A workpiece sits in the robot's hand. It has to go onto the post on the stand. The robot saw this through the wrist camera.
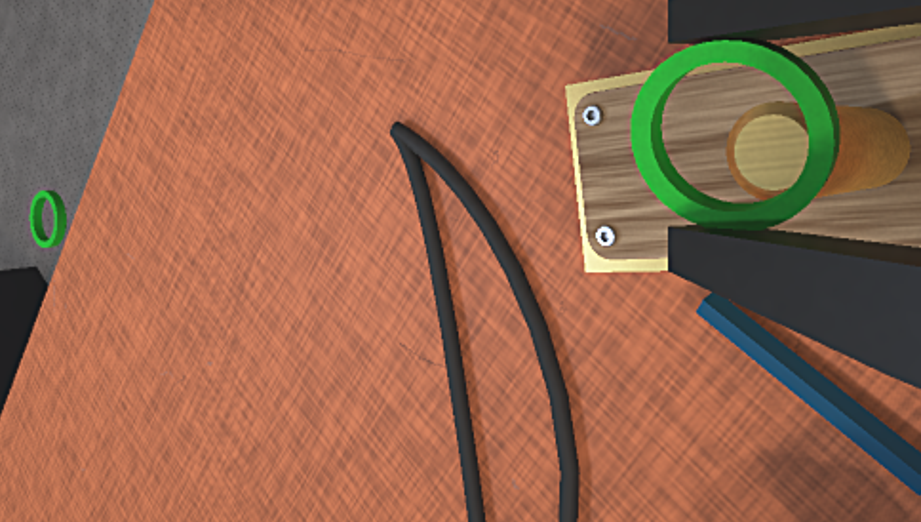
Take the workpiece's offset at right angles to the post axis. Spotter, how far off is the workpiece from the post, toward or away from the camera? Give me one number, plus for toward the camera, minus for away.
-4.1 mm
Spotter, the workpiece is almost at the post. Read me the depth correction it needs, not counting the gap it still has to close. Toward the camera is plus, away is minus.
+4.1 mm
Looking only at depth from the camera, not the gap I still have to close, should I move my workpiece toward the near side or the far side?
Toward the near side.
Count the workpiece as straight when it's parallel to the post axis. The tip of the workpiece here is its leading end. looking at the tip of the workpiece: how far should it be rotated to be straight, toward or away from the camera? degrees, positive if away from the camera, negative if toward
-5°
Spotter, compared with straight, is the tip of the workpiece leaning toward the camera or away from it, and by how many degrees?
Away from the camera, 5°
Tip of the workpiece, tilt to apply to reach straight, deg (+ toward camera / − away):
5°
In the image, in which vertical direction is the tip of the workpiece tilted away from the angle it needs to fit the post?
Up
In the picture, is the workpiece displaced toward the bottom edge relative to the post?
No
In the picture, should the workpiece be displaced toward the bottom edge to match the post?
Yes
